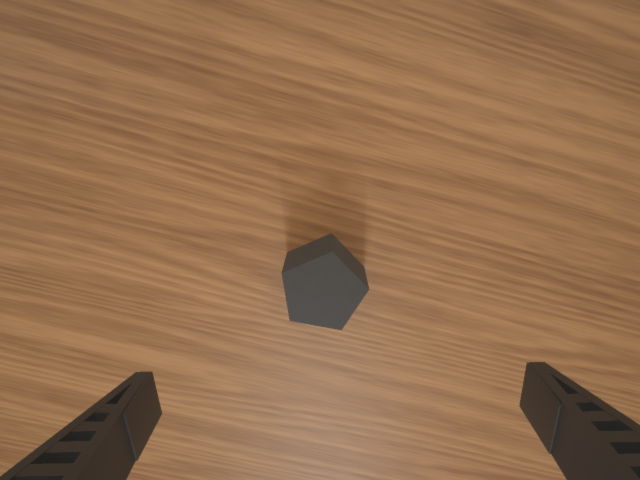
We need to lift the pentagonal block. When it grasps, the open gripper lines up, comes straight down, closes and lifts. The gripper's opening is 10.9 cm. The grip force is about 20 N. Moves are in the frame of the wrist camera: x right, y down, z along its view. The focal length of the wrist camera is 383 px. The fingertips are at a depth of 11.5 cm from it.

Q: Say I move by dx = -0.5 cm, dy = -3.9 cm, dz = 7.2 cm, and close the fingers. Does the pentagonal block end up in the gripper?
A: Yes
